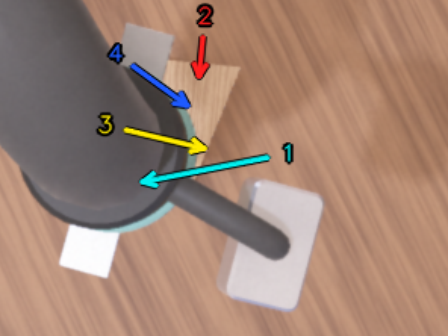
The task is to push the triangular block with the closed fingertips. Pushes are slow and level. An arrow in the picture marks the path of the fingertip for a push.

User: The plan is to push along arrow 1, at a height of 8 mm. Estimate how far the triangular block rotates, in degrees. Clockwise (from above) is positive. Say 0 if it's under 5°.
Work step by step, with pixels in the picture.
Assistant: The push goes from [267, 157] to [142, 181].
In the picture, it goes mostly left.
The center of mass is at [195, 109].
The push's line passes below the center of mass.
Pushing left, below the center of mass, turns it clockwise.
Answer: 29
